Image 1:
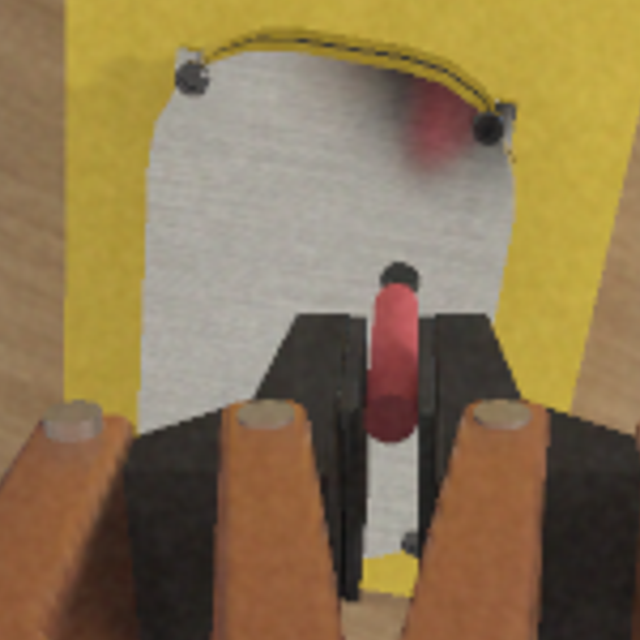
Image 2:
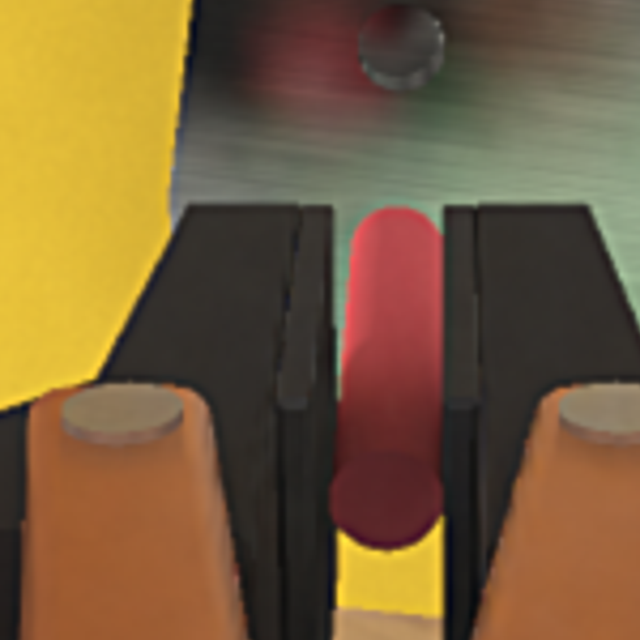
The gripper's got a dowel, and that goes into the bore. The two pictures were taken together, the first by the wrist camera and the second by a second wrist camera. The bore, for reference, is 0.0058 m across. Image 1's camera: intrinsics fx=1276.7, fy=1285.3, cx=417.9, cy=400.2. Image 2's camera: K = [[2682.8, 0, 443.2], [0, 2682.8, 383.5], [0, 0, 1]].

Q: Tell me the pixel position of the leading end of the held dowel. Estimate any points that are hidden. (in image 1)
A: (396, 305)

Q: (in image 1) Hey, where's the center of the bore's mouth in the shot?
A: (400, 281)

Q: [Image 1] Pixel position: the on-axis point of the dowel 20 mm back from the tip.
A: (393, 367)

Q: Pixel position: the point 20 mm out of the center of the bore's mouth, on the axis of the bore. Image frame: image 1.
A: (386, 346)

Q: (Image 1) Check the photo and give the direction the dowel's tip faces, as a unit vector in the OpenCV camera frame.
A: [0.00, -0.40, 0.92]

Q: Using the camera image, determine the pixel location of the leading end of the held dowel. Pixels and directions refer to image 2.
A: (397, 249)

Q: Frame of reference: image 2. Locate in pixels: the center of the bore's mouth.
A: (401, 47)

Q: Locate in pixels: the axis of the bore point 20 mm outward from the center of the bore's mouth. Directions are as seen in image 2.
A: (420, 107)

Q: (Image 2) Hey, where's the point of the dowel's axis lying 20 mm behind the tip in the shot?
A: (391, 386)

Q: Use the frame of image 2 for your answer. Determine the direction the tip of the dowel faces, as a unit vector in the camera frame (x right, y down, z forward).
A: [0.00, -0.40, 0.92]

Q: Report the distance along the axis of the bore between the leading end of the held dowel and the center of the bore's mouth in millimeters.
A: 23.7 mm

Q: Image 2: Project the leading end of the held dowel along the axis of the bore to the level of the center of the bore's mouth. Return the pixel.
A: (377, 161)

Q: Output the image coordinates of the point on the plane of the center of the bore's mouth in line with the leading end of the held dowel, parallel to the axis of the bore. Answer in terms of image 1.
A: (411, 230)

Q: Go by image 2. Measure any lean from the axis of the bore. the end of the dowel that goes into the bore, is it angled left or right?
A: right

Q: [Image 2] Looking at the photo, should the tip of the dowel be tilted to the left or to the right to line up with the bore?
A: To the left.

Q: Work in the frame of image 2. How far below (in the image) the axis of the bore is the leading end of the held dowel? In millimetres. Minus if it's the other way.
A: +7.7

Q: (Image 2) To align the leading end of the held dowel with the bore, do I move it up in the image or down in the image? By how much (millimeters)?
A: Up, 7.7 mm

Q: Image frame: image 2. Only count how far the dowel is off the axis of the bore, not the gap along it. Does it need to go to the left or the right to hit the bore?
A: right

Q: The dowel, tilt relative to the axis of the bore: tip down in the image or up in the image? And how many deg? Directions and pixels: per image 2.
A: Up, 6°

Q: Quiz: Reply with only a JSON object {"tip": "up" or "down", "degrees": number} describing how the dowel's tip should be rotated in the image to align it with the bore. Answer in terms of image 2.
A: {"tip": "down", "degrees": 6}

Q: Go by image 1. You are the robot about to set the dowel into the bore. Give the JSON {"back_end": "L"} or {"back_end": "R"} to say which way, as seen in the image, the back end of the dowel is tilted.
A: {"back_end": "R"}

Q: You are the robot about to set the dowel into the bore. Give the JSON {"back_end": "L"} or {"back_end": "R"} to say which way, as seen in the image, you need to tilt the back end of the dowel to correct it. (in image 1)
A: {"back_end": "L"}
